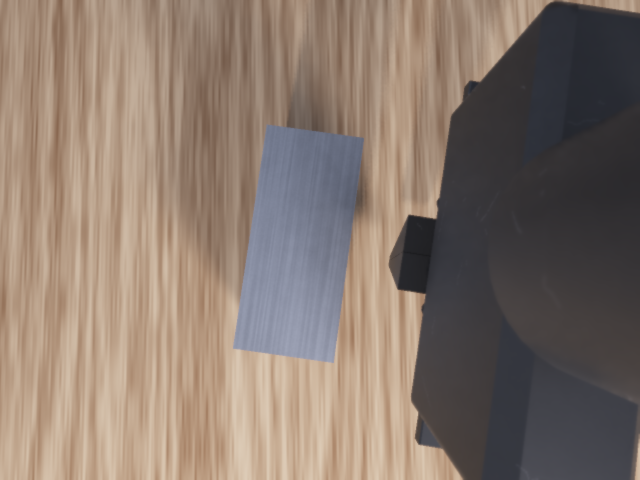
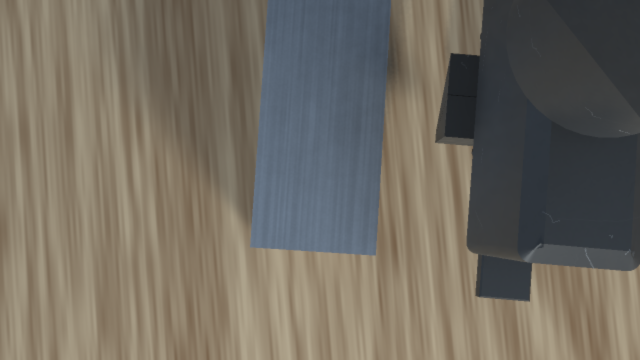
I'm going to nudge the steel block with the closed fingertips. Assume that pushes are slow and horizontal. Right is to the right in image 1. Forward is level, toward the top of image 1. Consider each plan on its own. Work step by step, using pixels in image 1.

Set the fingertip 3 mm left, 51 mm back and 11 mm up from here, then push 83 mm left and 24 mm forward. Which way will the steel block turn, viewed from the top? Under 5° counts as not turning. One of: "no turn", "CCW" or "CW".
Center of mass: (302, 245)
Path: (402, 360) to (245, 313)
Looking along the push, its line passes 43 mm left of the center of mass.
Pushing on the left turns it clockwise.
Answer: CW

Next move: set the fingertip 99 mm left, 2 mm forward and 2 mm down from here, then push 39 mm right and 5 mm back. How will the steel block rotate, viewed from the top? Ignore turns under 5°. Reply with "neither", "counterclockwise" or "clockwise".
Center of mass: (302, 245)
Path: (227, 259) to (295, 268)
Looking along the push, its line passes 13 mm right of the center of mass.
Pushing on the right turns it counterclockwise.
Answer: counterclockwise

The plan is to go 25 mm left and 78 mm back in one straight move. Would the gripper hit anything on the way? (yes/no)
Path of the gripper's tip: (403, 263) to (360, 405)
Height above the table: 21 mm to 21 mm
Nothing is in the way.
Answer: no

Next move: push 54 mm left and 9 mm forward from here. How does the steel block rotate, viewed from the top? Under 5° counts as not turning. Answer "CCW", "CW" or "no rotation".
Center of mass: (302, 245)
Path: (403, 263) to (307, 247)
Looking along the push, its line passes 1 mm left of the center of mass.
That leaves almost no lever to turn it.
Answer: no rotation

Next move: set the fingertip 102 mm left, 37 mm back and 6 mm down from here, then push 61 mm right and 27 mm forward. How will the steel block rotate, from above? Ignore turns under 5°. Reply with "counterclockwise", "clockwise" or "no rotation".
Center of mass: (302, 245)
Path: (222, 328) to (329, 279)
Looking along the push, its line passes 24 mm right of the center of mass.
Pushing on the right turns it counterclockwise.
Answer: counterclockwise

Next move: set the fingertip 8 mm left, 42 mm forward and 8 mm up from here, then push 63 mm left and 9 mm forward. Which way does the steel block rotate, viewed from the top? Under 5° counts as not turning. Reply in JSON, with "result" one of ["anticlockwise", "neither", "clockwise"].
Center of mass: (302, 245)
Path: (391, 184) to (274, 168)
Looking along the push, its line passes 39 mm right of the center of mass.
Pushing on the right turns it counterclockwise.
Answer: {"result": "anticlockwise"}
